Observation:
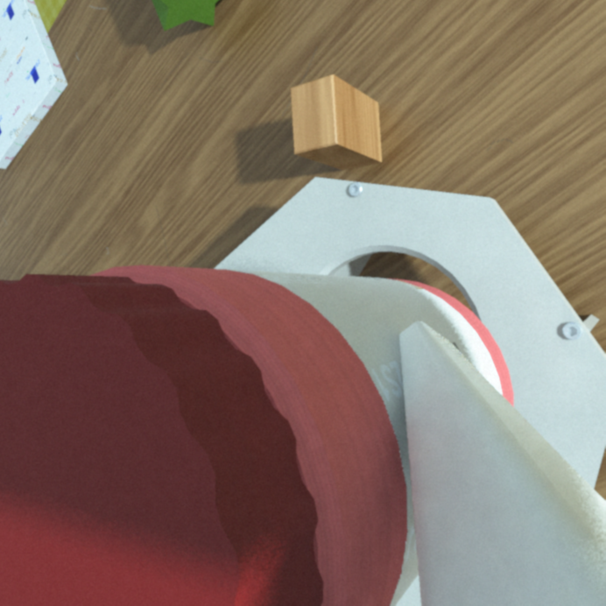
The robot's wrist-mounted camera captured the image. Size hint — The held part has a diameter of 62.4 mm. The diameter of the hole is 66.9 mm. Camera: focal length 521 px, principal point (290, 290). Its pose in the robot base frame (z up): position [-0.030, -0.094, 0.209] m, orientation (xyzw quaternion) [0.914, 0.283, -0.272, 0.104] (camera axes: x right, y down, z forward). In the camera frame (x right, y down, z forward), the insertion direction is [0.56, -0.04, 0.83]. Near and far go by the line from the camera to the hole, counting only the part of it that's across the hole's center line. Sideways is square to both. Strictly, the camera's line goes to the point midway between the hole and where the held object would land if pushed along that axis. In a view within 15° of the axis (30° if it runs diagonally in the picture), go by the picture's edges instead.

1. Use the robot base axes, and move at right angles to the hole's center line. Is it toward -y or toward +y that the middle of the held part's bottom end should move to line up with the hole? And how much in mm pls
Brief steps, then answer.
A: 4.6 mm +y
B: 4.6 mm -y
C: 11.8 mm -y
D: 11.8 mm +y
Move toward the bottom of the picture ≈ -13.8 mm, along [0.86, -0.51, 0.00]
Move away from the viewer ≈ 13.5 mm, along [-0.51, -0.86, 0.00]
y: -13.8 × -0.51 + 13.5 × -0.86 = -4.6 mm
Answer: B
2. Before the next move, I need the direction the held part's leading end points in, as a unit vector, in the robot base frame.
[0.01, -0.04, -1.00]
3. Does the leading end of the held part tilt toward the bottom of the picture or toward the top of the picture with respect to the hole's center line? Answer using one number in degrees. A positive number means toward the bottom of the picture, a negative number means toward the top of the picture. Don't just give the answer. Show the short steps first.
Leading end at (394, 392)
50 mm back along its center line: (297, 433)
If it were straight, that would be at (294, 442)
The difference has a component of 7.2 px toward the top of the picture
At about 5.29 px/mm, that's 7.2 / 5.29 = 1.4 mm
Its tail end leans asin(1.4 / 50) = 2° that way, so its leading end points toward the bottom of the picture
Answer: 2
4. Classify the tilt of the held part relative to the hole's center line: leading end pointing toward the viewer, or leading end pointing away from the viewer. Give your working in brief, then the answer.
If it were straight, the held part would be seen about 26° from end-on
It's seen about 24° from end-on
Its tail end leans 26 - 24 = 2° toward the viewer, so its leading end points away from the viewer
Answer: away
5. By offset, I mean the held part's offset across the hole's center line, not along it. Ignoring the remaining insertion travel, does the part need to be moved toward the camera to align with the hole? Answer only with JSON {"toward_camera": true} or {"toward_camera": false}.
{"toward_camera": false}
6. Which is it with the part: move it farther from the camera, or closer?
Move it farther from the camera, 13.5 mm.
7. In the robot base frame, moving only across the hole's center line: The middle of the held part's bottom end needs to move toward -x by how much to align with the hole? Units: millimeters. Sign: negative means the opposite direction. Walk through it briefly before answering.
Move toward the bottom of the picture ≈ -13.8 mm, along [0.86, -0.51, 0.00]
Move away from the viewer ≈ 13.5 mm, along [-0.51, -0.86, 0.00]
x: -13.8 × 0.86 + 13.5 × -0.51 = -18.8 mm
Answer: 18.8
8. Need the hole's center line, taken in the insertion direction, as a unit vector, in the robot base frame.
[0.00, 0.00, -1.00]
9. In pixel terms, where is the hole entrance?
(380, 348)
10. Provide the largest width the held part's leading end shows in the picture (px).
220 px
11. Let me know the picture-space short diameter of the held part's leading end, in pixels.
195 px
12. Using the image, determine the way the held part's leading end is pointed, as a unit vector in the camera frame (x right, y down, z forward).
[0.54, 0.00, 0.84]
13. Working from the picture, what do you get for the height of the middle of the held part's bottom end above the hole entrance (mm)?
31.1 mm
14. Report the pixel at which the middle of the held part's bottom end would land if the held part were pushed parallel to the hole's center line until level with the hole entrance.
(431, 373)
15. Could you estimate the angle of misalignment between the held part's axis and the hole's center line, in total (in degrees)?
2°
